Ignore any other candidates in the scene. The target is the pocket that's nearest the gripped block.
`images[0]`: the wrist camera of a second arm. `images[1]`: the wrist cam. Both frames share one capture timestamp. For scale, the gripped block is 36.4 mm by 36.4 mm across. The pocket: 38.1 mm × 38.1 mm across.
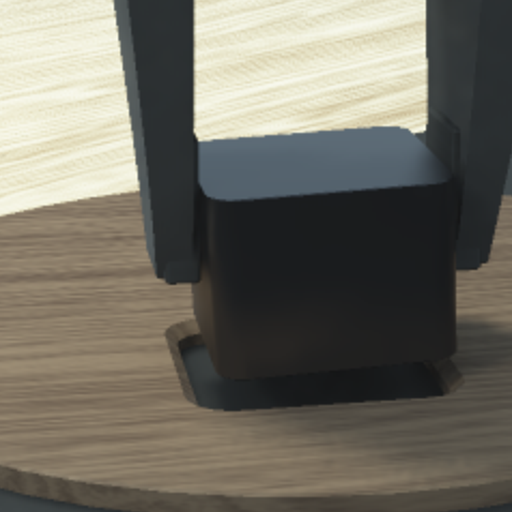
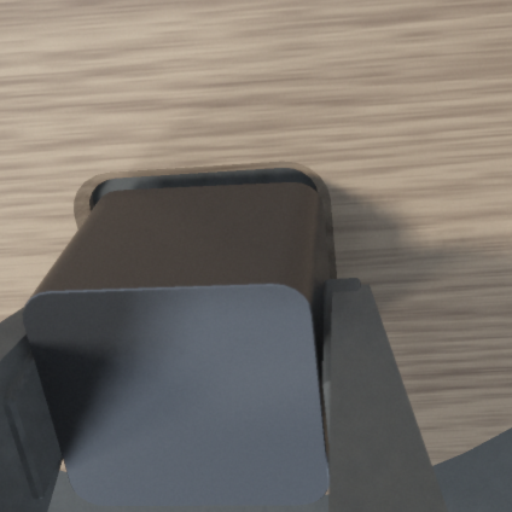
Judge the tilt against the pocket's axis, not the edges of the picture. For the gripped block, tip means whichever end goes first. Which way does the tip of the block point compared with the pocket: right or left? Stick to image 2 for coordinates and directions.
Right

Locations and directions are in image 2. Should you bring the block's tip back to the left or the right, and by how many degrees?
The left, 2°

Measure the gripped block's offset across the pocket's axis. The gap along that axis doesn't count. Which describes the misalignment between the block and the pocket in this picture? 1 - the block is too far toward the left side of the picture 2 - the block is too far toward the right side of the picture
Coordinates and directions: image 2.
2

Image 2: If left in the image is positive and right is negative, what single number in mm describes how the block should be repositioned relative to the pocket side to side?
+1.4 mm

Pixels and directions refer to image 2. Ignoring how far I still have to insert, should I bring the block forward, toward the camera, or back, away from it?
I should bring it back.

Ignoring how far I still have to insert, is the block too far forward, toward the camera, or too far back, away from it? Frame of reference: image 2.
It's too far forward.
